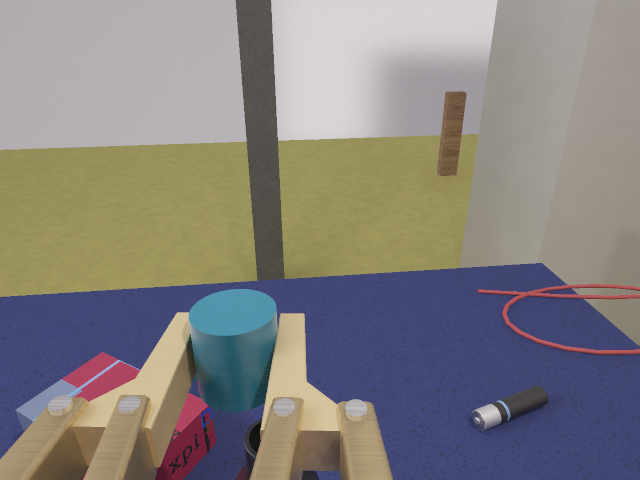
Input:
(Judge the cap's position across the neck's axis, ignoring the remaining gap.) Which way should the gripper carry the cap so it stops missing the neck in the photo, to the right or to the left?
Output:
It should carry it to the right.
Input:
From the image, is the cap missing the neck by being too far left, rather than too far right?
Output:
Yes
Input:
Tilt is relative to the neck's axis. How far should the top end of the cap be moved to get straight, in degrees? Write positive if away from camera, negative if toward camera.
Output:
-2°
